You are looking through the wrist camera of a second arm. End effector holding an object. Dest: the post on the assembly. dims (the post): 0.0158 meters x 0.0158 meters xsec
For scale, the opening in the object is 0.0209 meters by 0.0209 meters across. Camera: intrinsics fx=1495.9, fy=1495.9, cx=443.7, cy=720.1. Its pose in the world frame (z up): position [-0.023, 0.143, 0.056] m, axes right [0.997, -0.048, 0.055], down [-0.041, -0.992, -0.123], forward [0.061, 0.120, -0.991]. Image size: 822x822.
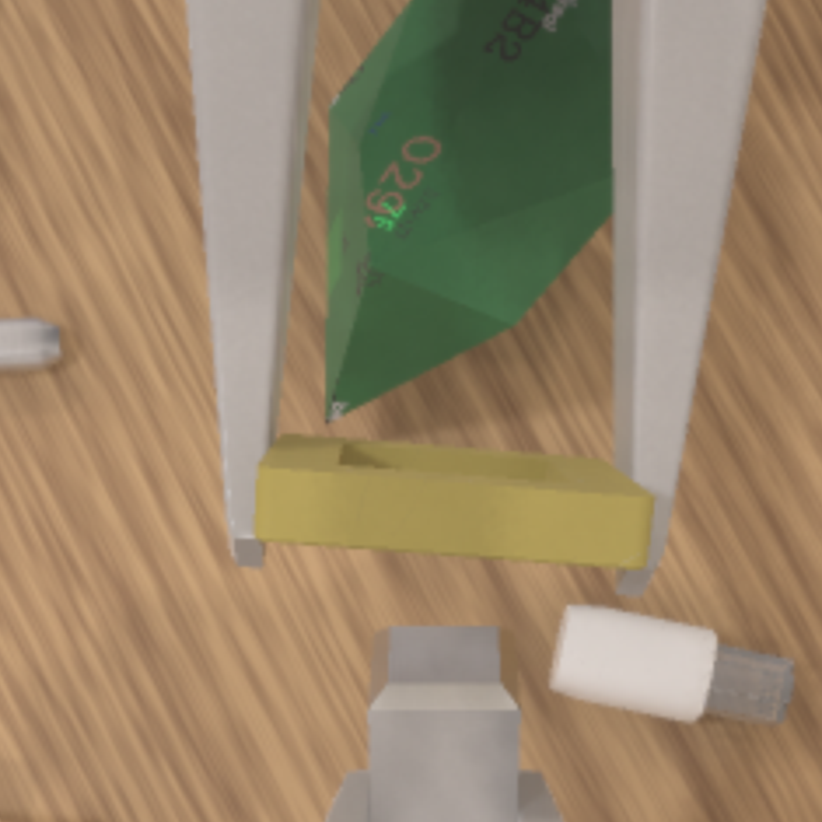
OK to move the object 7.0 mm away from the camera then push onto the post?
No. Swing the object's tail end 4.7° left and 18.6° toward the camera, pivoting on its leading end. Then make that move, and guide it straight on.

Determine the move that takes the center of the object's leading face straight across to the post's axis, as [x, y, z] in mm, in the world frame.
[0.5, 4.6, -5.2]

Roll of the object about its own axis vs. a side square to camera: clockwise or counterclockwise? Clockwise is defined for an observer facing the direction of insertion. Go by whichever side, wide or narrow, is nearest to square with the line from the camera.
counterclockwise

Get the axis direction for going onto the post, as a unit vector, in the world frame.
[0.00, -0.76, -0.66]
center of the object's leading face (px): [444, 527]
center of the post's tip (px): [444, 653]
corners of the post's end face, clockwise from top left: [390, 625], [497, 625], [501, 683], [387, 683]
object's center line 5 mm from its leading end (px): [449, 475]
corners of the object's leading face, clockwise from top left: [279, 492], [596, 517], [650, 571], [251, 541]
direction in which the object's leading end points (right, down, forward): [-0.08, 0.96, 0.26]
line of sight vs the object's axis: 82.0°
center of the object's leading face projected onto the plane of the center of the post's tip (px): [444, 689]
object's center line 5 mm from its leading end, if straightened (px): [444, 480]
